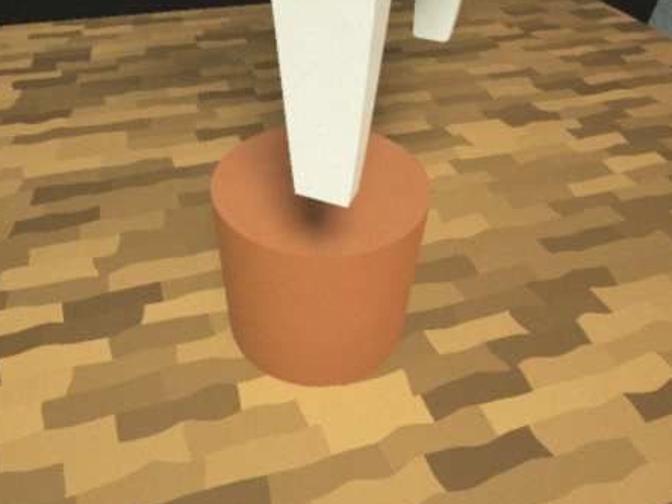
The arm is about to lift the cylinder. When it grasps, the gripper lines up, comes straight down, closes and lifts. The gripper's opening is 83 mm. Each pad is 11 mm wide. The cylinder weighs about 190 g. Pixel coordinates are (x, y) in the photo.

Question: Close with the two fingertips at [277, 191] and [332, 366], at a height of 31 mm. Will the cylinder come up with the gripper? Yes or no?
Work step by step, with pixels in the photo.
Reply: Way in: clear.
The fingers overlap it by 31 mm from their tips.
Width at the pads: 66 mm
Once gripped, the pads press on it head-on.
Weight: about 190 g
Center of mass: [318, 254], 7 mm horizontally from the middle of where it's gripped
The pads can hold that.
Answer: Yes
